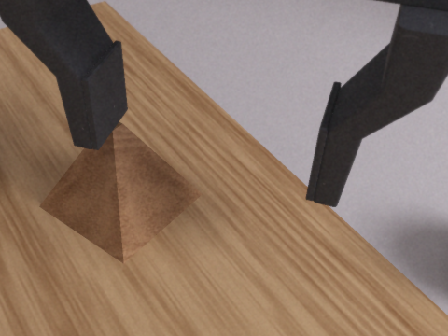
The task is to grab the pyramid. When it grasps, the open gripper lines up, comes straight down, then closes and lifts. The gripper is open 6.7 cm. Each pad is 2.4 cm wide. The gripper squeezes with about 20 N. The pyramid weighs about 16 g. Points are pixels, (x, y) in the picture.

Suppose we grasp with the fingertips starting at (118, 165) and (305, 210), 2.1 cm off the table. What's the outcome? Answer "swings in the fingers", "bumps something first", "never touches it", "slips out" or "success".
bumps something first
